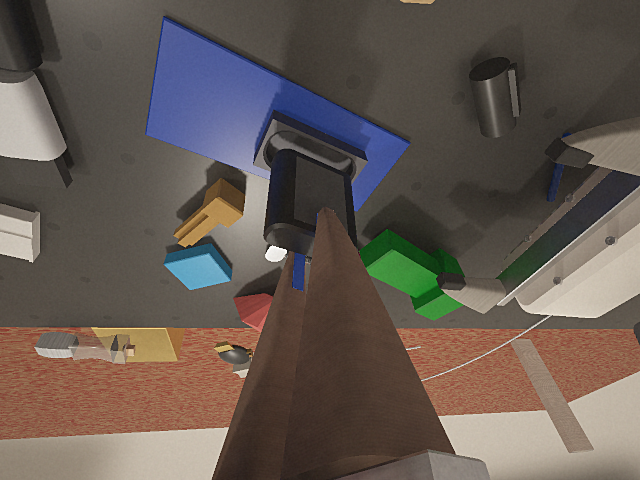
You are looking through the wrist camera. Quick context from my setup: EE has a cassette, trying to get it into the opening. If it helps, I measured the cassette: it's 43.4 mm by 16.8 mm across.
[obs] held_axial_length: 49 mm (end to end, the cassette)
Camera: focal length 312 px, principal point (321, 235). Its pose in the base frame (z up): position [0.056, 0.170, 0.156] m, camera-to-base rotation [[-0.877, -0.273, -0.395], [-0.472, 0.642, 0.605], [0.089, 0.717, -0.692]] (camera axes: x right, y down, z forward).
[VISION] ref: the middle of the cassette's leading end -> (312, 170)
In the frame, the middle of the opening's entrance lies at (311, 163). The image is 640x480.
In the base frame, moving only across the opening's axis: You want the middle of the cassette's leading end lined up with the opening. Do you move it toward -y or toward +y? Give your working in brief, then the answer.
Move to the right ≈ -0.2 mm, along [-0.84, -0.54, 0.00]
Move further from the camera ≈ -1.8 mm, along [-0.54, 0.84, 0.00]
y: -0.2 × -0.54 + -1.8 × 0.84 = -1.4 mm
Answer: -y

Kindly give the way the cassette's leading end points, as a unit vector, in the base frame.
[0.00, -0.15, -0.99]

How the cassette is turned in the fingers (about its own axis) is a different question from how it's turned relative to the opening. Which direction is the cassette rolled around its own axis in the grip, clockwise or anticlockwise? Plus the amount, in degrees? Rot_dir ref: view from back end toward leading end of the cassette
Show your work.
Across its leading end, its midline runs from (276, 155) to (344, 184)
Square in the fingers, that would run from (277, 154) to (344, 185)
So it's rolled about 2° anticlockwise
Answer: 2° anticlockwise

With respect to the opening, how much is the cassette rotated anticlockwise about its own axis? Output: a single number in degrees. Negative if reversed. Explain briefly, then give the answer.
Across its leading end, its midline runs from (276, 155) to (344, 184)
Matched to the opening, that would run from (276, 156) to (345, 183)
So it's rolled about 2° clockwise
Answer: -2

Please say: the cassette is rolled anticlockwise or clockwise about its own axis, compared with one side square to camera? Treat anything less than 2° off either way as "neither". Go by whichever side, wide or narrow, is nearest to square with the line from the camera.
Clockwise

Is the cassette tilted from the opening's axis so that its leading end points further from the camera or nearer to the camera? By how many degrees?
8° nearer

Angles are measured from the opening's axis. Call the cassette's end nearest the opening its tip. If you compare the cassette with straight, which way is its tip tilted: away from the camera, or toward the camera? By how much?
Toward the camera, 8 degrees

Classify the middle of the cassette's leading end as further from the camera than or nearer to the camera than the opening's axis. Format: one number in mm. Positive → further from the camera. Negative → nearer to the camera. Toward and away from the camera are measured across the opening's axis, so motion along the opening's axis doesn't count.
1.8

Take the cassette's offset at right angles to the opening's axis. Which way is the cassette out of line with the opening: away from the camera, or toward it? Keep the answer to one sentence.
It is out of line away from the camera.

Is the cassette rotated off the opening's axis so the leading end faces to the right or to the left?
Right

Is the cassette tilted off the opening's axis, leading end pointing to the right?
Yes

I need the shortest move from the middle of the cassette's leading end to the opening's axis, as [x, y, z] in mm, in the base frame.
[1.2, -1.4, 0.0]
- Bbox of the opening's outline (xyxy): [265, 133, 353, 188]
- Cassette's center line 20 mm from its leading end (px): (312, 198)
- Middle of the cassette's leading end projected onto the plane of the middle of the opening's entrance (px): (312, 166)
